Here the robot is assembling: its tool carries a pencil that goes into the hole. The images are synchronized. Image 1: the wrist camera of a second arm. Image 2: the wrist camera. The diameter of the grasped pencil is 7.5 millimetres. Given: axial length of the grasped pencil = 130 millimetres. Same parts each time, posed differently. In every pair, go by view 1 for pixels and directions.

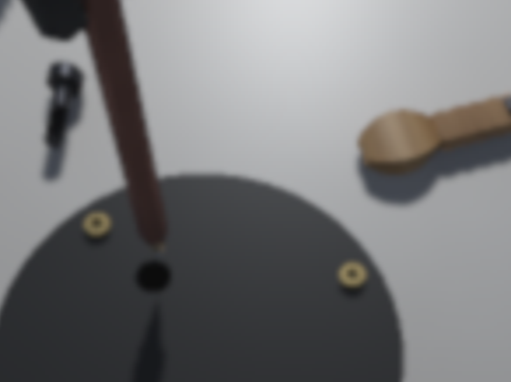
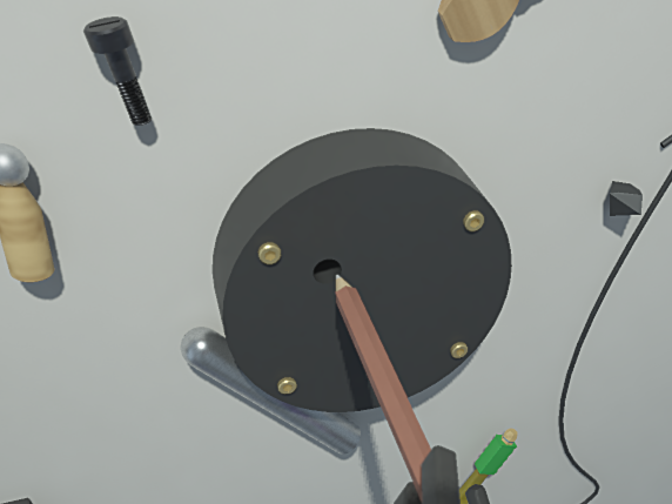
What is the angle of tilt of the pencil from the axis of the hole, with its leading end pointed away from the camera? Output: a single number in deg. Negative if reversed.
-0.1
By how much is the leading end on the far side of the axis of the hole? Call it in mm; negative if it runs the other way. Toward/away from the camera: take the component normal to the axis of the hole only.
+2
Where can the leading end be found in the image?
(158, 254)
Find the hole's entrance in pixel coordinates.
(153, 276)
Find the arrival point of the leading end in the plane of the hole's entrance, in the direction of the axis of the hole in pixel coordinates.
(162, 267)
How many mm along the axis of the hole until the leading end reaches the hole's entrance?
7 mm

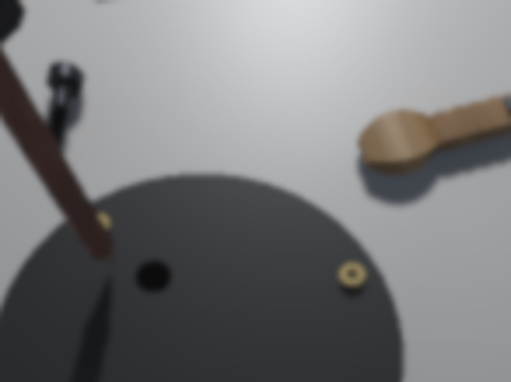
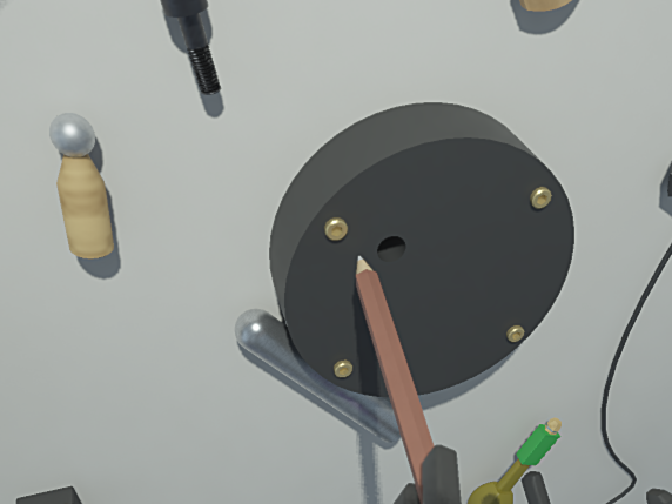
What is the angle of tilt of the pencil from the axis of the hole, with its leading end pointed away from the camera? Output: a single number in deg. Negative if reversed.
+1.0
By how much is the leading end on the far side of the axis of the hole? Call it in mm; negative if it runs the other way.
+6
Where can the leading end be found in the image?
(111, 265)
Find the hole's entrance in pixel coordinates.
(153, 276)
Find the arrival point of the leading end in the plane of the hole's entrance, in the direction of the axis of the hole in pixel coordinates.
(112, 268)
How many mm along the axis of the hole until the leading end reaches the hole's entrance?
1 mm

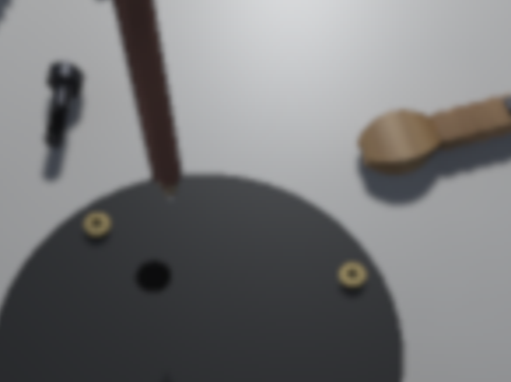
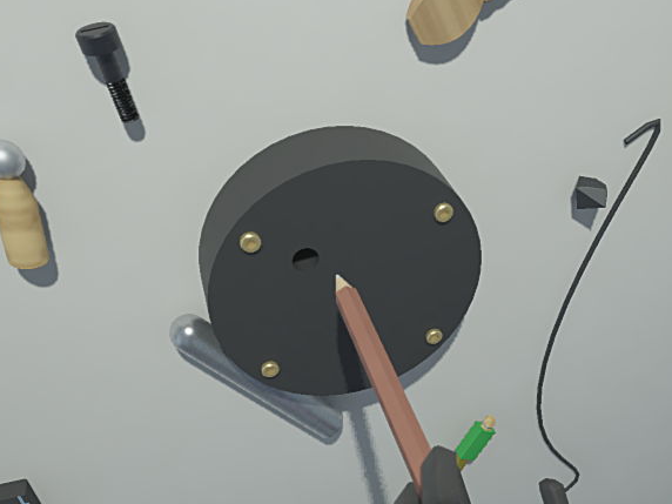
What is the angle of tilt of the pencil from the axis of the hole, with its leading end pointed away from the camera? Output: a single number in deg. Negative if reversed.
0.0
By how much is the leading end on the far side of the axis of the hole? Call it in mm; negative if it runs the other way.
+6
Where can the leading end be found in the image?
(172, 200)
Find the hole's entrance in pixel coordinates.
(153, 276)
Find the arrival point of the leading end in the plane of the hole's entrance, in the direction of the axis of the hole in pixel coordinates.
(182, 250)
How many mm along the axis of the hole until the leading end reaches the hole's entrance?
25 mm

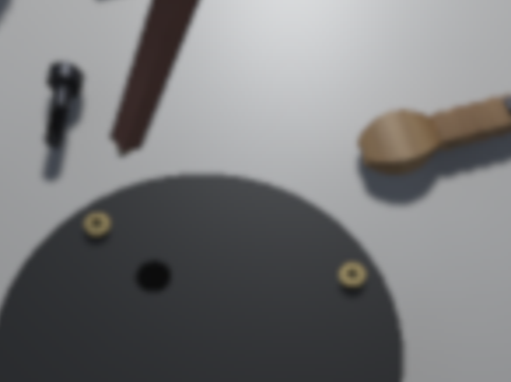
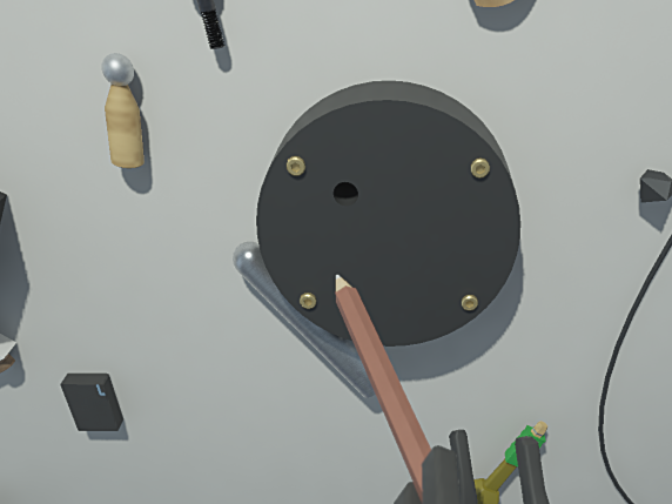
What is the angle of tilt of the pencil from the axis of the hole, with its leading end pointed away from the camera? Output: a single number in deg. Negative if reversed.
+15.4
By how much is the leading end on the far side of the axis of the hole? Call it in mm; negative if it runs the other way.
-4
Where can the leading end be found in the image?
(120, 156)
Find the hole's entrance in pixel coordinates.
(153, 276)
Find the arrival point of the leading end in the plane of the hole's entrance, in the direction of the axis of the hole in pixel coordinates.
(155, 289)
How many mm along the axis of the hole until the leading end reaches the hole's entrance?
59 mm

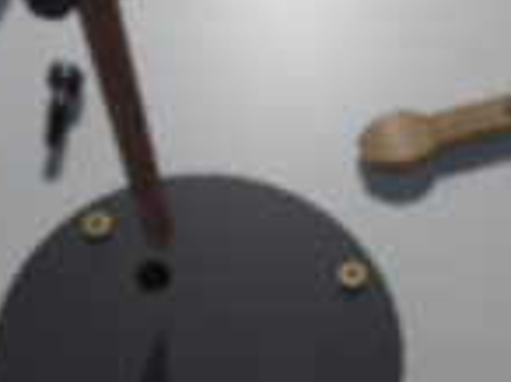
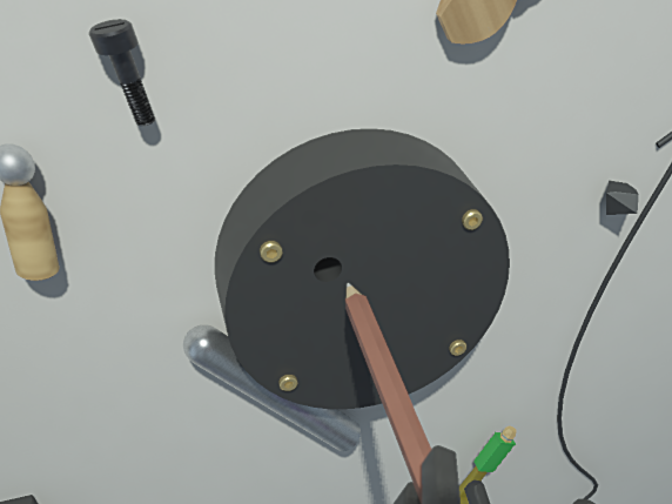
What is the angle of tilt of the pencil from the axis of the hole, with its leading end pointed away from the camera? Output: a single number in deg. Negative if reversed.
-3.4
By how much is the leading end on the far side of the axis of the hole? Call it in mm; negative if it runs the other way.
-1
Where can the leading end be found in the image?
(164, 257)
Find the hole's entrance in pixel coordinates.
(153, 276)
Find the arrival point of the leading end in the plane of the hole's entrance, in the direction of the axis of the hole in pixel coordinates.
(169, 277)
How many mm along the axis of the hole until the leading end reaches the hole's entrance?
11 mm
